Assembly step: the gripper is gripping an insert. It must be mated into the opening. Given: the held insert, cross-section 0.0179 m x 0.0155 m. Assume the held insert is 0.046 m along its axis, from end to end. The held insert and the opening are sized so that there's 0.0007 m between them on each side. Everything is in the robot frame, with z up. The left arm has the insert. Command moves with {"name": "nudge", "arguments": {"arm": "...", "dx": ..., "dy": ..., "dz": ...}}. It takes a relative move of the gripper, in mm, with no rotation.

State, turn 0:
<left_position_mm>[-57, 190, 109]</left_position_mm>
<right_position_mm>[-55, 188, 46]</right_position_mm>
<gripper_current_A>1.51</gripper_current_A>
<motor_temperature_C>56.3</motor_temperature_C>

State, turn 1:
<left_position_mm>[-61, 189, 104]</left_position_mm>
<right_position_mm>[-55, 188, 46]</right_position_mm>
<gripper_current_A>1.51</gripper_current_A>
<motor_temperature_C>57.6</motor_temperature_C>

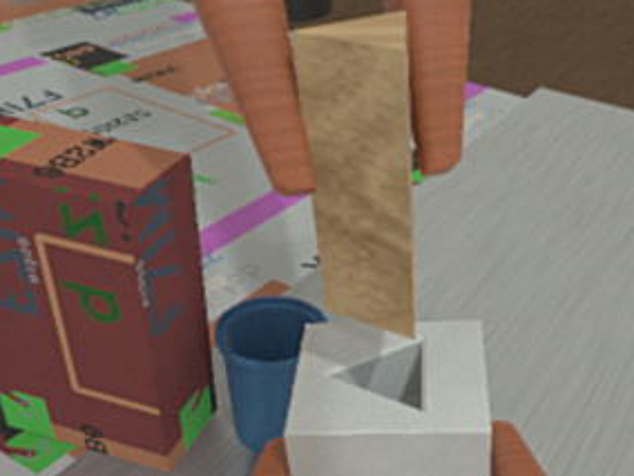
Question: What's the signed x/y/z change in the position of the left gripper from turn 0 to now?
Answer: [-4, -1, -5]

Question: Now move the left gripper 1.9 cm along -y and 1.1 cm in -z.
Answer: {"name": "nudge", "arguments": {"arm": "left", "dx": 0, "dy": -19, "dz": -11}}
